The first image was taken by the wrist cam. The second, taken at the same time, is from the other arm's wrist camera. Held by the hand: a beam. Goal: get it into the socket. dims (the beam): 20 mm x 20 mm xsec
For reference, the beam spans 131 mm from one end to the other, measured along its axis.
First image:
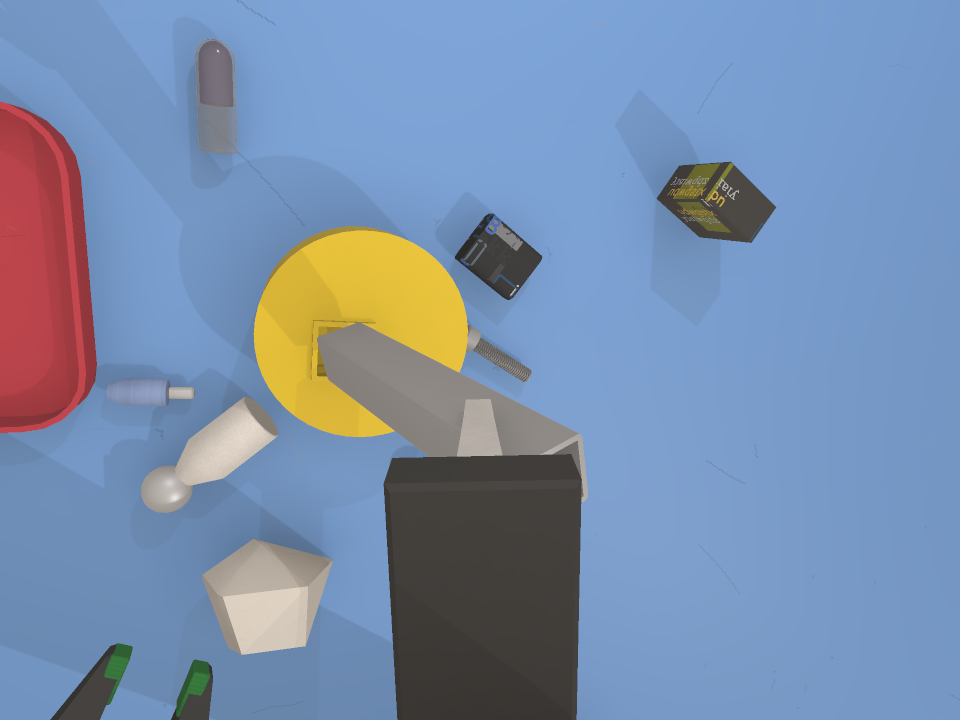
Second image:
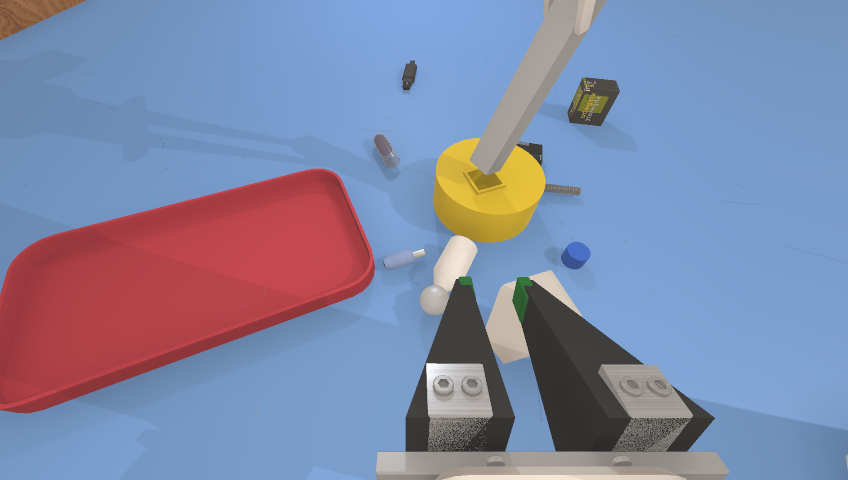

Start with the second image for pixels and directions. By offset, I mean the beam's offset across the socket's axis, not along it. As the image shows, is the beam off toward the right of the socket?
No

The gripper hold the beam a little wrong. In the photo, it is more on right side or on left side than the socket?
Left side

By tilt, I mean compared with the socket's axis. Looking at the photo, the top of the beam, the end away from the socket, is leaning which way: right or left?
right

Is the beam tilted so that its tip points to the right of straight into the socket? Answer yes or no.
no

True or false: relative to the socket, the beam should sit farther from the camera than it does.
False

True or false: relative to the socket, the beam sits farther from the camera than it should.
True

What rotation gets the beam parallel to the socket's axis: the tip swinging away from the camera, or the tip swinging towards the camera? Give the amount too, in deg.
11° away

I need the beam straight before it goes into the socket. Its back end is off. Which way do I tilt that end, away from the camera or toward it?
Toward the camera.

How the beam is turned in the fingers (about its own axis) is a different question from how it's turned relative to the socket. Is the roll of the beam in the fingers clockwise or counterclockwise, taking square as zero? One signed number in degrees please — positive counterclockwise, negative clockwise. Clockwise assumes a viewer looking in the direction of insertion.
13

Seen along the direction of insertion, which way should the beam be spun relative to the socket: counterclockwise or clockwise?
It should be spun clockwise.

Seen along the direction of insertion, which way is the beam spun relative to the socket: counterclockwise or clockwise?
It's spun counterclockwise.
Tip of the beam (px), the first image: (345, 351)
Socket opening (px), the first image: (344, 352)
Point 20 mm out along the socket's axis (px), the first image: (347, 364)
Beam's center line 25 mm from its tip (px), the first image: (370, 367)
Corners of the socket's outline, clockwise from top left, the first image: (318, 326), (371, 328), (368, 377), (316, 376)
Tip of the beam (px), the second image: (484, 165)
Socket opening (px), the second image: (484, 178)
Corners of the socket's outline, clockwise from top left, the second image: (466, 172), (489, 166), (502, 183), (479, 190)
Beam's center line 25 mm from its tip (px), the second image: (500, 138)
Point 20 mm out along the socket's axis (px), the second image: (489, 159)
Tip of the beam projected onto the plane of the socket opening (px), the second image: (482, 175)
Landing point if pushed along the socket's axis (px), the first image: (343, 345)

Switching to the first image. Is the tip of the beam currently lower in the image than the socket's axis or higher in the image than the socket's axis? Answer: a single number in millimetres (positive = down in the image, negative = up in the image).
-3.2

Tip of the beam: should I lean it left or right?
Right.
